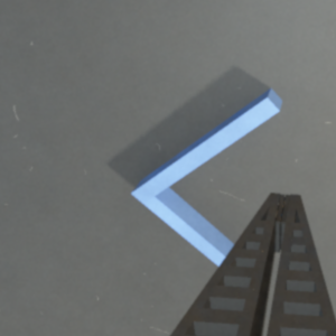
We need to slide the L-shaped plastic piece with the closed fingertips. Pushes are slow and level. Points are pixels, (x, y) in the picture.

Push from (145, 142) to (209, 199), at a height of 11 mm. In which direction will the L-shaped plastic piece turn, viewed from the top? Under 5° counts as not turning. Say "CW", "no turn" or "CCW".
no turn
